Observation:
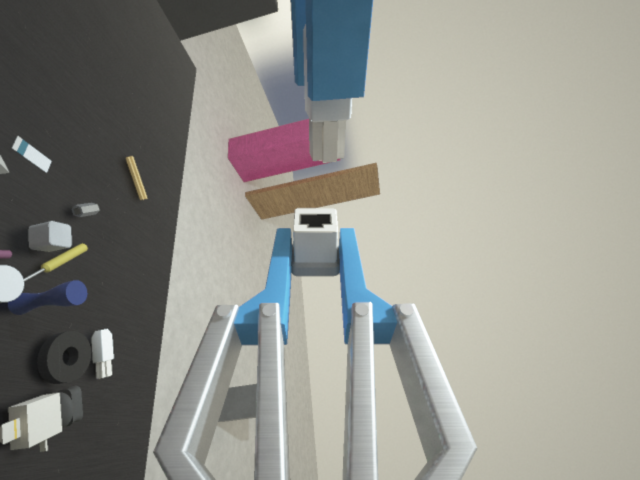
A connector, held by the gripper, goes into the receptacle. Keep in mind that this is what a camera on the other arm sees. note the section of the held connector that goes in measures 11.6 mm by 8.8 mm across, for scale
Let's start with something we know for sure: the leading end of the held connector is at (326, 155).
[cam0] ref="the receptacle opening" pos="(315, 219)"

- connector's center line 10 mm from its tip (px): (327, 129)
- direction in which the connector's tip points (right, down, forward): [-0.01, 0.77, 0.64]
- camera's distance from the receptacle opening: 13.8 cm
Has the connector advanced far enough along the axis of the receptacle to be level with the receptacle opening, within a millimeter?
no
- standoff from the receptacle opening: 26.5 mm
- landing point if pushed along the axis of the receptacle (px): (325, 216)
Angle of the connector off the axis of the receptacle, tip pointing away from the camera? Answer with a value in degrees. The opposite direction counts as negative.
+3
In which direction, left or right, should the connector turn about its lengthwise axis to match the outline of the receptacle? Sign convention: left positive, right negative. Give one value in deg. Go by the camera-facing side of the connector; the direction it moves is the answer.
+12
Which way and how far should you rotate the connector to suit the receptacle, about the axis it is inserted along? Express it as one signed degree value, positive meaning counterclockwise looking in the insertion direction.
-12°
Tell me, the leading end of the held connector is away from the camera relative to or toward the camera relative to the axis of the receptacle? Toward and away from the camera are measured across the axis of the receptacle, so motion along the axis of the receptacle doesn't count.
away
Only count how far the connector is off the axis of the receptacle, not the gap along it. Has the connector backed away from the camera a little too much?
Yes
